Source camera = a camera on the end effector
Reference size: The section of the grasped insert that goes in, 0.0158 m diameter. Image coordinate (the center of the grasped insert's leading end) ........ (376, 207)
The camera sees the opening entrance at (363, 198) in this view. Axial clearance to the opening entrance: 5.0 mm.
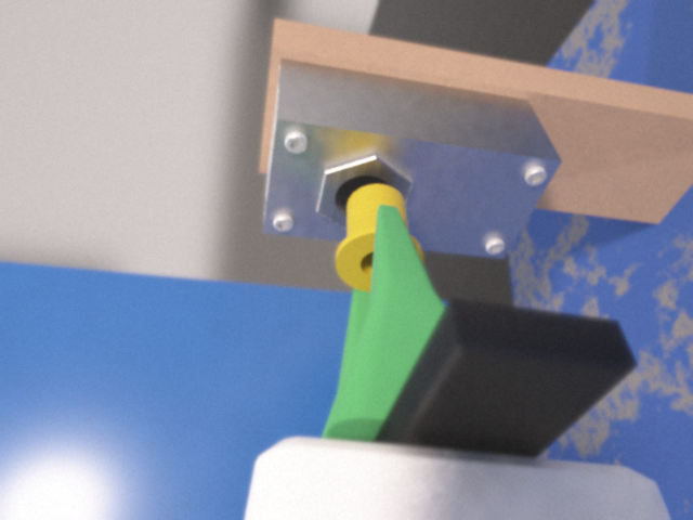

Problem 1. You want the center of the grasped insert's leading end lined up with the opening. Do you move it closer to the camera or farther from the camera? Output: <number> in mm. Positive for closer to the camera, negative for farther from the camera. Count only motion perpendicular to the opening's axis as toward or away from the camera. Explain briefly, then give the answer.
Leading end at (376, 207), opening at (363, 198)
Gap along the axis ≈ 5.0 mm
Pushed straight in, it lands at (374, 195)
Its miss has a component of 1.5 px closer to the camera
Scale that way ≈ 2.76 px/mm
Offset = 1.5 / 2.76 = 0.5 mm
So: -0.5
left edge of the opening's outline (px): (335, 202)
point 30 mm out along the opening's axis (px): (373, 279)
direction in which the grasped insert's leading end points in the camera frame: [0.00, -0.72, 0.69]
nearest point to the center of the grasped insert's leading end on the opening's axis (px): (365, 210)
